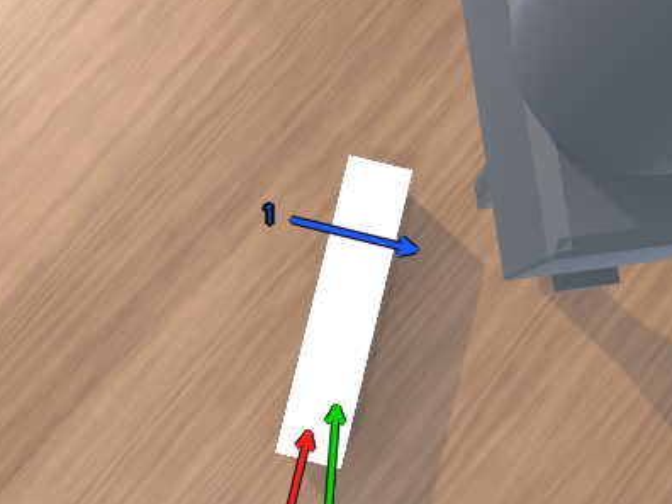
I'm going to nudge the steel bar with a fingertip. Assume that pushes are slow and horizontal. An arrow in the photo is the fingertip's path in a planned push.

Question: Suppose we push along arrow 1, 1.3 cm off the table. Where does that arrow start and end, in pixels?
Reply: From [292, 220] to [414, 249]

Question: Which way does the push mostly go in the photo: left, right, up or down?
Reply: right

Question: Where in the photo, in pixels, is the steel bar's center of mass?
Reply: [343, 312]

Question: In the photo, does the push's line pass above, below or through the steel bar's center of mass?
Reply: Above it

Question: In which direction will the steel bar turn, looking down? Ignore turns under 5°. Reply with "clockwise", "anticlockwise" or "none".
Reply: clockwise
